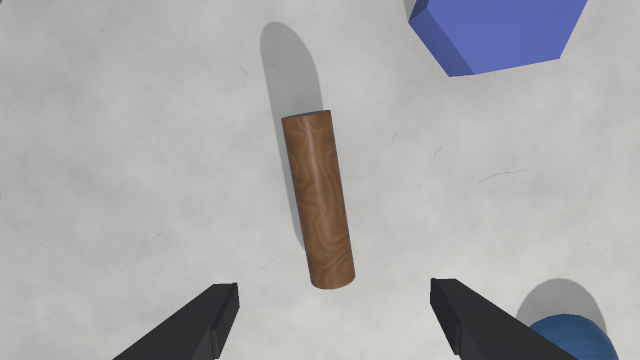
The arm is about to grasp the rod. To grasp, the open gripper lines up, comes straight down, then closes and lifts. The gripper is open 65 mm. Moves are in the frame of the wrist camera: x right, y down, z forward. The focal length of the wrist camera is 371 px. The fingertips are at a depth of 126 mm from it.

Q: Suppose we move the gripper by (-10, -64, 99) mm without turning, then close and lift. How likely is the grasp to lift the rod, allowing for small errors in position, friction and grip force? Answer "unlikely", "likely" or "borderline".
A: likely
